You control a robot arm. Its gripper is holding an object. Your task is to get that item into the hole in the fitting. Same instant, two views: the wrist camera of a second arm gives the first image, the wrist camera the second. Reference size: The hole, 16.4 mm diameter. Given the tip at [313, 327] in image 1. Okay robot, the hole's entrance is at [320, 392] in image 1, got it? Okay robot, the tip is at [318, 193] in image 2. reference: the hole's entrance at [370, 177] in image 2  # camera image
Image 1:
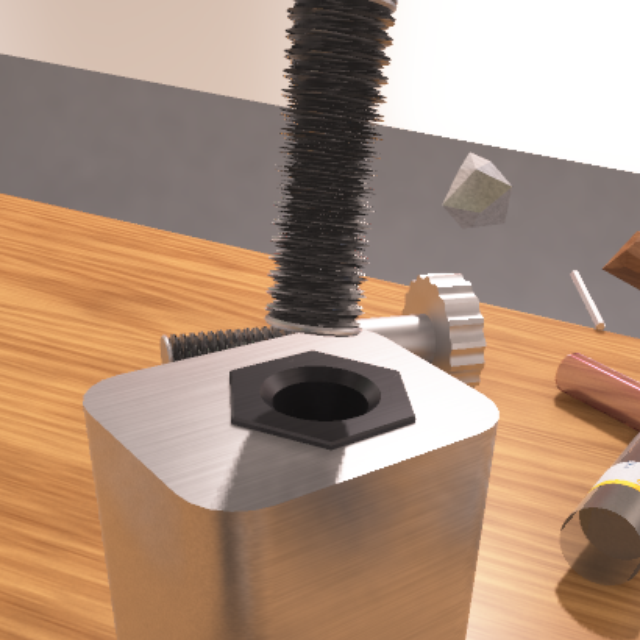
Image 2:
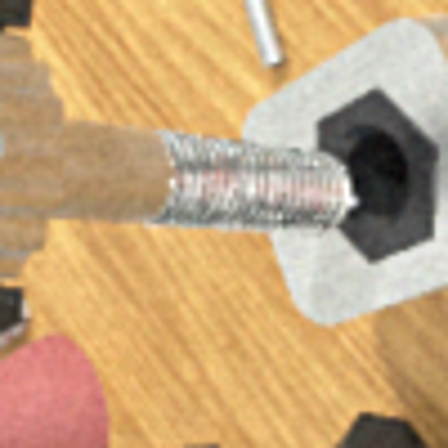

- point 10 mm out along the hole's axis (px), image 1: [322, 336]
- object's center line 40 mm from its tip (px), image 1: [338, 48]
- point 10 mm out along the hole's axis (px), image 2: [332, 186]
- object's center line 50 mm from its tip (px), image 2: [122, 174]
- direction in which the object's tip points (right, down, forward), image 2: [0.72, 0.07, 0.69]
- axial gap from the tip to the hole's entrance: 12.1 mm
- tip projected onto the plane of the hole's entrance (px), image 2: [364, 183]
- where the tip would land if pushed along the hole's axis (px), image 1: [312, 396]
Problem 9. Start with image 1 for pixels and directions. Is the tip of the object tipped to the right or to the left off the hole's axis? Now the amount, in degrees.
left, 4 degrees
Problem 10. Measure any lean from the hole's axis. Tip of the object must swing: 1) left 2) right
2
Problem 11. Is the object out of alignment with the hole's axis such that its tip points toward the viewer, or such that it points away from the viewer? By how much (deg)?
toward, 15 degrees
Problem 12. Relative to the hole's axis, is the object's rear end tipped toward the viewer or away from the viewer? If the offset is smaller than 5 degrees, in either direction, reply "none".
away
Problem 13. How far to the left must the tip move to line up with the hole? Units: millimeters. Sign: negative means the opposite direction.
-1.5
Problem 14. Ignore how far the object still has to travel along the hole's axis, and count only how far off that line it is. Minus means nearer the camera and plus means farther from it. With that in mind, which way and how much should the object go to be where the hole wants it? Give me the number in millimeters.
+1.6 mm
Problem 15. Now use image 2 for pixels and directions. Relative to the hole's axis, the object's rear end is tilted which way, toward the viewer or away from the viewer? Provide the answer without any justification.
toward
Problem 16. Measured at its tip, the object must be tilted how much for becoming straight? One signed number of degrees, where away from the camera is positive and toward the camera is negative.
-11°
